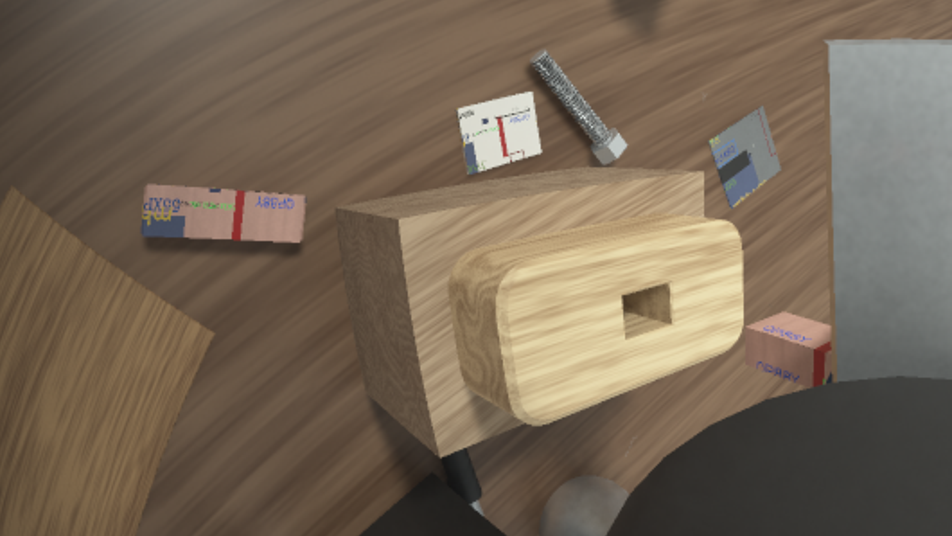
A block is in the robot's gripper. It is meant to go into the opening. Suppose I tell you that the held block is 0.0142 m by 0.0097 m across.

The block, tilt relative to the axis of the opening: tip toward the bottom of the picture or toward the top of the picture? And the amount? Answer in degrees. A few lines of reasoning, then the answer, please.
Tip at (762, 336)
20 mm back along its center line: (828, 358)
If it were straight, that would be at (828, 353)
The difference has a component of 4.7 px toward the bottom of the picture
At about 4.36 px/mm, that's 4.7 / 4.36 = 1.1 mm
Its tail end leans asin(1.1 / 20) = 3° that way, so its tip points toward the top of the picture
So: up, 3°
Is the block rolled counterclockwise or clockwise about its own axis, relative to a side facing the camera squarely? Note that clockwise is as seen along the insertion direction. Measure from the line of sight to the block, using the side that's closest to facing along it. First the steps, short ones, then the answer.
Across its tip, its midline runs from (762, 351) to (762, 321)
Square to the camera, that would run from (757, 352) to (767, 321)
So it's rolled about 28° counterclockwise
So: counterclockwise
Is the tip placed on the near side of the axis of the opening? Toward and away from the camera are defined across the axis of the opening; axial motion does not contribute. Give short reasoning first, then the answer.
Tip at (762, 336), opening at (649, 311)
Gap along the axis ≈ 31.5 mm
Pushed straight in, it lands at (676, 314)
Its miss has a component of 27.1 px to the far side
Scale that way ≈ 2.7 px/mm
Offset = 27.1 / 2.7 = 10.0 mm
So: no
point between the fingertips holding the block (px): (880, 367)
